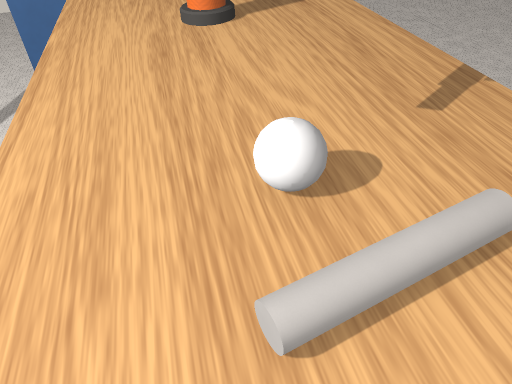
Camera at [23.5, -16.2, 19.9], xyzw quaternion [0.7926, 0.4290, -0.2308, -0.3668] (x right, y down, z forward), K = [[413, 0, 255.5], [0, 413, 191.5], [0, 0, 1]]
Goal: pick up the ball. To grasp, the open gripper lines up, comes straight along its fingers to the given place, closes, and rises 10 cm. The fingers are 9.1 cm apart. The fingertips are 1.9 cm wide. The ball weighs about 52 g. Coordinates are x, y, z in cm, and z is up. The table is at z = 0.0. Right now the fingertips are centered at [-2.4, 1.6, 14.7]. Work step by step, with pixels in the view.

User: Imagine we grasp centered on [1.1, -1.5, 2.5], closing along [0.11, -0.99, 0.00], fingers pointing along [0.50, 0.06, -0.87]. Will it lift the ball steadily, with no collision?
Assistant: Open fingertips: [228, 173] and [319, 129]
Their height above the table: 2.5 cm
Way in: clear.
The fingers overlap it by 2.2 cm from their tips.
Width at the pads: 5.2 cm
Once gripped, the pads press on it about 20° from head-on.
Weight: about 52 g
Center of mass: [290, 154]
The pads can hold that.
Answer: Yes.
